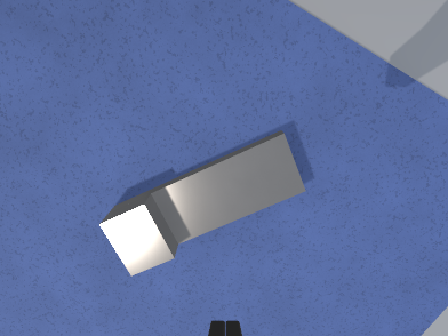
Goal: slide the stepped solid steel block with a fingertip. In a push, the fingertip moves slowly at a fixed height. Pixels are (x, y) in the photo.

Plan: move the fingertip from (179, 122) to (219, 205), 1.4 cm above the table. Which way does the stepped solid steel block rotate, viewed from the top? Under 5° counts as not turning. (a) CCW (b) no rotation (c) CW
c
